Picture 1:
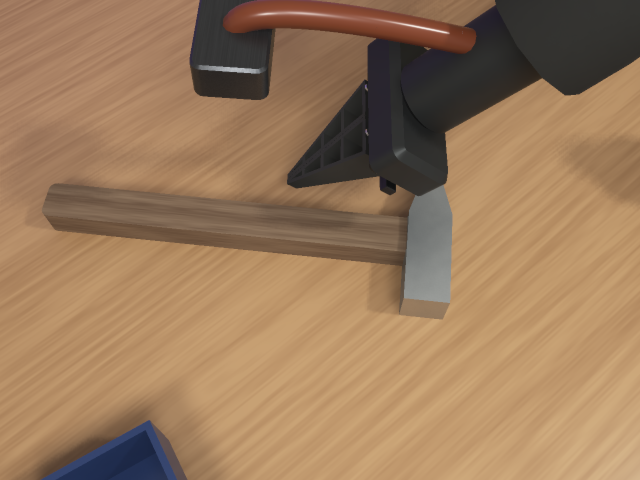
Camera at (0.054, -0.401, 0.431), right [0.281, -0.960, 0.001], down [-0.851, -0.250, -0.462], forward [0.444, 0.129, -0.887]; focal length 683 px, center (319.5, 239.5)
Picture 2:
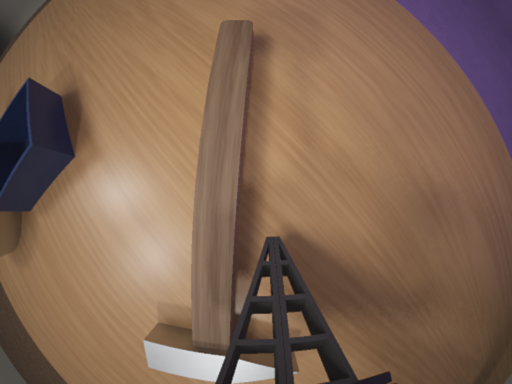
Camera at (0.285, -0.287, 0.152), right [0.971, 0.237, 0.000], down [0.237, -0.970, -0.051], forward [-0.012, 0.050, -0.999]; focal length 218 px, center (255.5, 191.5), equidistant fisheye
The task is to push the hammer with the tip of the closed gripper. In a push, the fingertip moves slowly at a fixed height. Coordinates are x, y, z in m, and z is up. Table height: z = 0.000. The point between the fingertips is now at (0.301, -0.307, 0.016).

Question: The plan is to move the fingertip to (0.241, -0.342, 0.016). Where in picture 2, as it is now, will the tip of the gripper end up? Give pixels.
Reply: (172, 266)

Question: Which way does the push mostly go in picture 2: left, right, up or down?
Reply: left

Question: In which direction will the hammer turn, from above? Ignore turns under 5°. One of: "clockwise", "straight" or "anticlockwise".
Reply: anticlockwise
